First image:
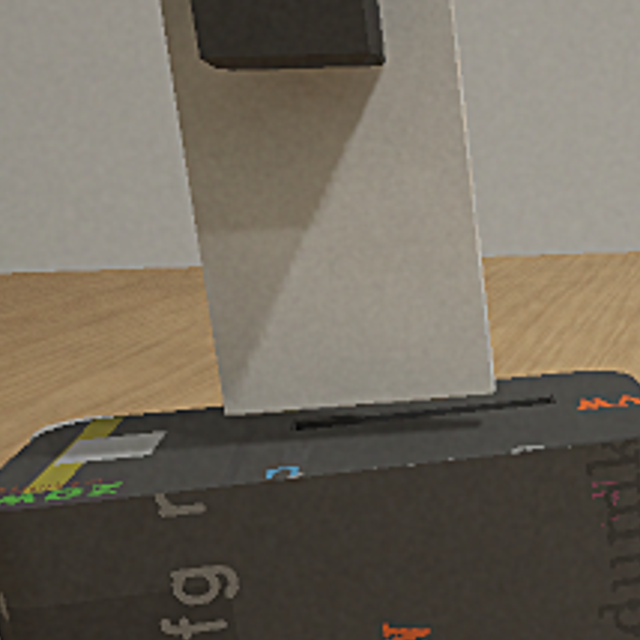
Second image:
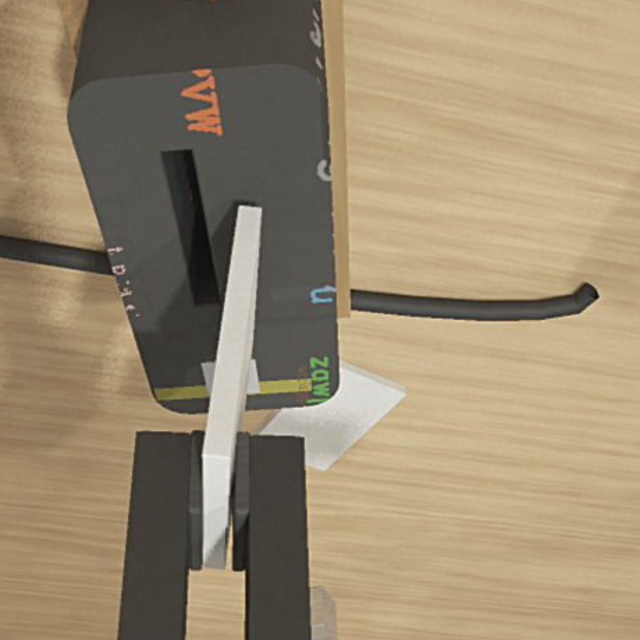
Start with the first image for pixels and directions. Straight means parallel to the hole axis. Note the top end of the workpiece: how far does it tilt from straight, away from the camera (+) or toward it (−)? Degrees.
5°

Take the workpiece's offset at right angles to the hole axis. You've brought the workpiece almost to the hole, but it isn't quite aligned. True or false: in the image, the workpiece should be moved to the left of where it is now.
False

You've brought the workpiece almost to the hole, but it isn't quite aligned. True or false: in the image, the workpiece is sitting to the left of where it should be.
True

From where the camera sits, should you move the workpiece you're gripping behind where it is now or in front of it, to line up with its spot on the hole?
Behind
